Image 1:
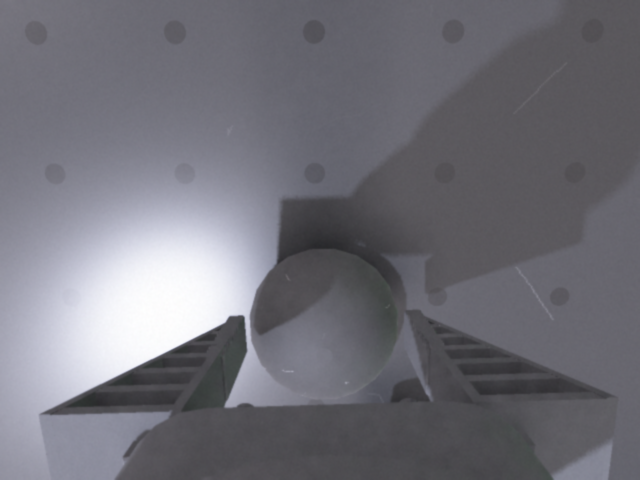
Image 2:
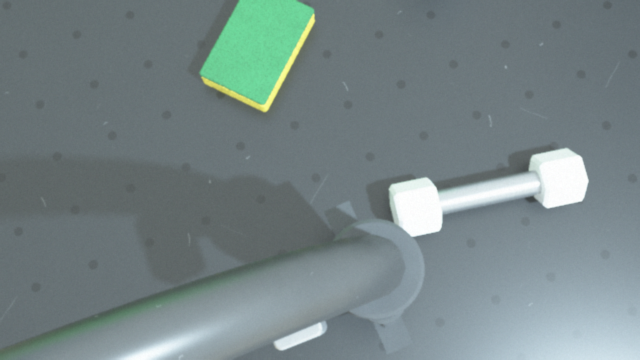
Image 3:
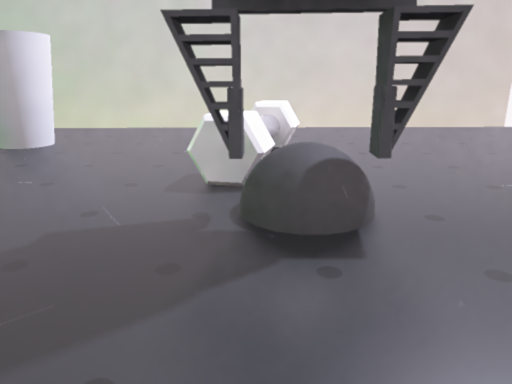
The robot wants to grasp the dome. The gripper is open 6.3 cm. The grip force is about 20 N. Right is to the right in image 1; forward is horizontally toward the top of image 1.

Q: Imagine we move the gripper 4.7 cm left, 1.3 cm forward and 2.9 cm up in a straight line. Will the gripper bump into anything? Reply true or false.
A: false
